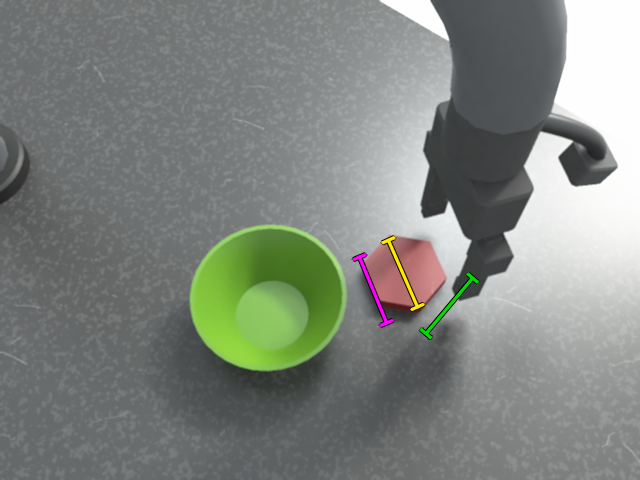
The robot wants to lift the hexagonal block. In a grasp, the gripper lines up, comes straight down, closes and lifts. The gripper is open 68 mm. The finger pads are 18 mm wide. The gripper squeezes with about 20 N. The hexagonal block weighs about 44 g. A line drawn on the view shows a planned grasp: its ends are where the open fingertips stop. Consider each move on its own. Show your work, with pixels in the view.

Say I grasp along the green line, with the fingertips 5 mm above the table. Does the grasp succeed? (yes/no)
Open fingertips: [425, 333] and [472, 277]
Way in: clear.
Between the pads: nothing. They close 7 mm to the side of it.
Answer: no

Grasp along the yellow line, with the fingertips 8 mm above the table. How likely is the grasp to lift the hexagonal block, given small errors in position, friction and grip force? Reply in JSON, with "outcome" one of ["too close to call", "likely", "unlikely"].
Open fingertips: [388, 240] and [417, 306]
Way in: a finger hits the hexagonal block at [393, 235].
Answer: {"outcome": "unlikely"}
